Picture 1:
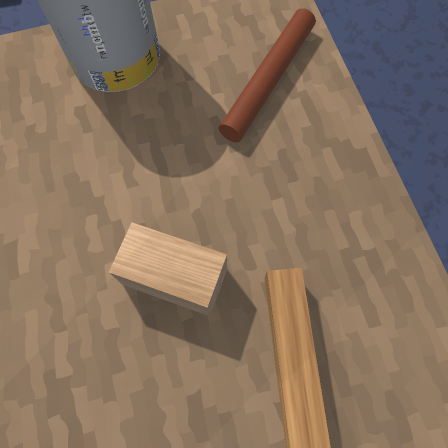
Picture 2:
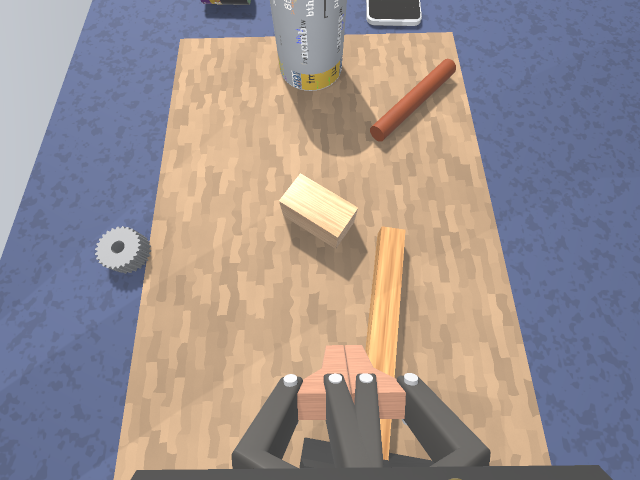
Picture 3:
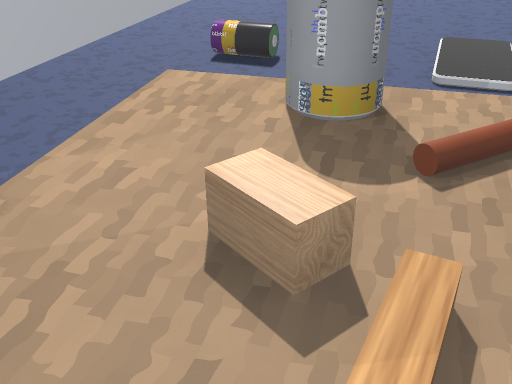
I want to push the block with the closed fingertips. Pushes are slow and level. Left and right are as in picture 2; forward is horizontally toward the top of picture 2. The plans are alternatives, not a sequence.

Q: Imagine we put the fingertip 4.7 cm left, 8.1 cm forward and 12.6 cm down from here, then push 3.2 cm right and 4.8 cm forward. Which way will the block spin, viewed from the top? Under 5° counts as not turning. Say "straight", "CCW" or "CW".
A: CW

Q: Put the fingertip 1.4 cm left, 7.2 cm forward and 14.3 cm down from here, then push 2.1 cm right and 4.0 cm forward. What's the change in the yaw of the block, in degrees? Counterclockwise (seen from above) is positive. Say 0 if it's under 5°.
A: 32
